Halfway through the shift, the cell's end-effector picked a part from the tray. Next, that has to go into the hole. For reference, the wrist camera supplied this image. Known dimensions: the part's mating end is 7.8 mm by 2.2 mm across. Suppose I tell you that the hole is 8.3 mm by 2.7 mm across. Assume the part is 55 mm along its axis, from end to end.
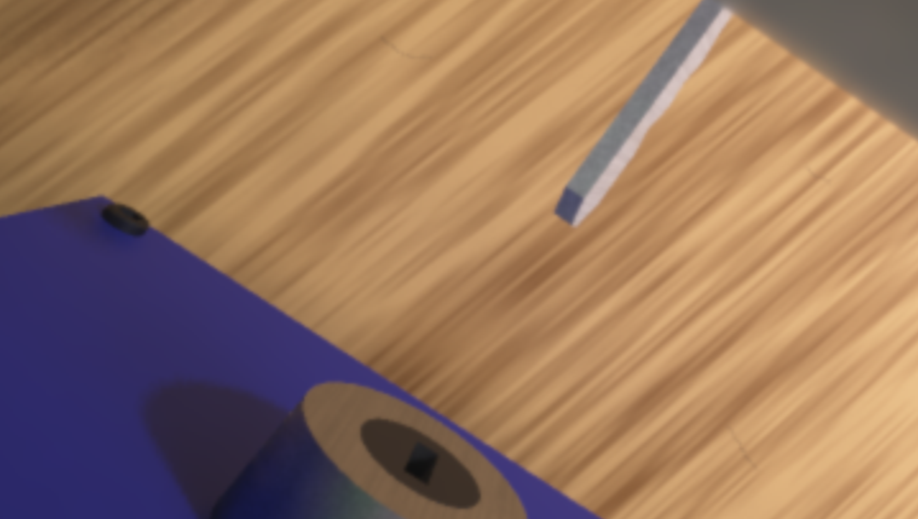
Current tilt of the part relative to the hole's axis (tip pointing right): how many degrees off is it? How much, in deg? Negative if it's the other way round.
3
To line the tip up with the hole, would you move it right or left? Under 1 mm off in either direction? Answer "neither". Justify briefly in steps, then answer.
Tip at [565, 219], hole at [421, 462]
Gap along the axis ≈ 27.9 mm
Pushed straight in, it lands at [376, 451]
Its miss has a component of 42.1 px left
Scale that way ≈ 10.45 px/mm
Offset = 42.1 / 10.45 = 4.0 mm
Final answer: right
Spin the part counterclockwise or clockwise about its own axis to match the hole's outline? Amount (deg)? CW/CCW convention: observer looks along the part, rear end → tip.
15° counterclockwise
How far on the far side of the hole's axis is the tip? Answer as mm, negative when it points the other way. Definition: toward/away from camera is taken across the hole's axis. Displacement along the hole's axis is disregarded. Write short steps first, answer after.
Tip at [565, 219], hole at [421, 462]
Gap along the axis ≈ 27.9 mm
Pushed straight in, it lands at [376, 451]
Its miss has a component of 16.4 px toward the camera
Scale that way ≈ 4.05 px/mm
Offset = 16.4 / 4.05 = 4.0 mm
Final answer: -4.0
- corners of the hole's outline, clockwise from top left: [416, 441], [438, 455], [427, 485], [403, 470]
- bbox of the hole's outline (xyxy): [403, 441, 438, 485]
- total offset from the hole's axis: 5.7 mm
